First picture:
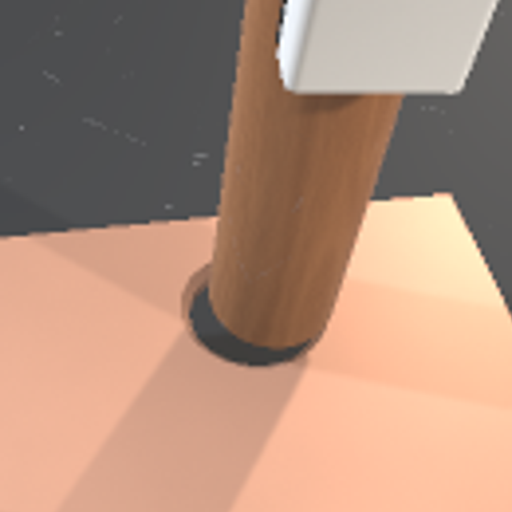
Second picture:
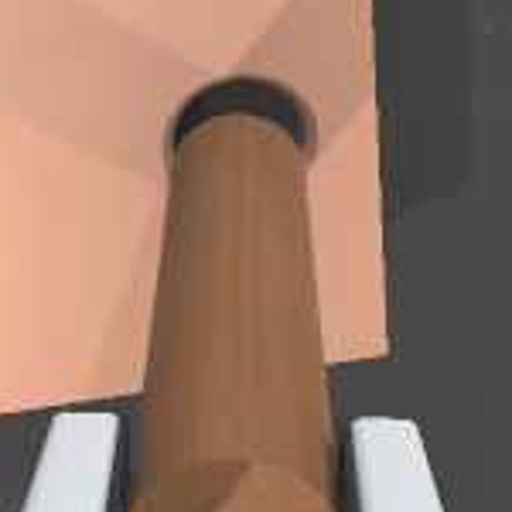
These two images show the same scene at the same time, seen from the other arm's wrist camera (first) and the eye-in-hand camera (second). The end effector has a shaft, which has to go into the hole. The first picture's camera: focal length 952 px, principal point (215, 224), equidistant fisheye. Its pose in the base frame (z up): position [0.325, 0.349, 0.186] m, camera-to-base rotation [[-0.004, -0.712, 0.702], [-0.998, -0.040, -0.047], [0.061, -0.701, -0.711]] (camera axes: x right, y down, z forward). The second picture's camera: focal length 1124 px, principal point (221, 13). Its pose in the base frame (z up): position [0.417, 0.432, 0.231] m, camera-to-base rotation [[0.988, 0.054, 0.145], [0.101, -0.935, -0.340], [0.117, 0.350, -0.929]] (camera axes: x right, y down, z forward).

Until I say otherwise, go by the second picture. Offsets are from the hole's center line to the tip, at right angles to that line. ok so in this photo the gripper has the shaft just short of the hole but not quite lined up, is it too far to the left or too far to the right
too far to the left

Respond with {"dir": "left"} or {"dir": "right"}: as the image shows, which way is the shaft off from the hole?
{"dir": "left"}

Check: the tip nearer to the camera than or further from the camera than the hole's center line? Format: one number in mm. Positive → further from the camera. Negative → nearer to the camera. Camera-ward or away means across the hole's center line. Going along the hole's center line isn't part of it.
+2.5

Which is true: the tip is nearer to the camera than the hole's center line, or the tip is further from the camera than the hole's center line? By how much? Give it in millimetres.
2.5 mm further

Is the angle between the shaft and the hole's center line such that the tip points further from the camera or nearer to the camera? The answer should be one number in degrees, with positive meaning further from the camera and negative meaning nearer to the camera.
+2

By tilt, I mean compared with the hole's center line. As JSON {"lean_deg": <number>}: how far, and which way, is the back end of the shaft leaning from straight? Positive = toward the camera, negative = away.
{"lean_deg": 2}
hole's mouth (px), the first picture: (254, 307)
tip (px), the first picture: (272, 292)
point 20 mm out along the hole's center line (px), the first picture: (263, 244)
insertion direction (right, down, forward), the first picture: [-0.06, 0.70, 0.71]
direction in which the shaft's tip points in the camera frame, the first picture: [-0.08, 0.60, 0.80]
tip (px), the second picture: (238, 174)
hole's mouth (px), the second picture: (240, 145)
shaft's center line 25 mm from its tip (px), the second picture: (237, 243)
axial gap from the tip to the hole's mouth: 6.6 mm
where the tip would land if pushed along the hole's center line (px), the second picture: (233, 159)
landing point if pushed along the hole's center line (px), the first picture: (268, 312)
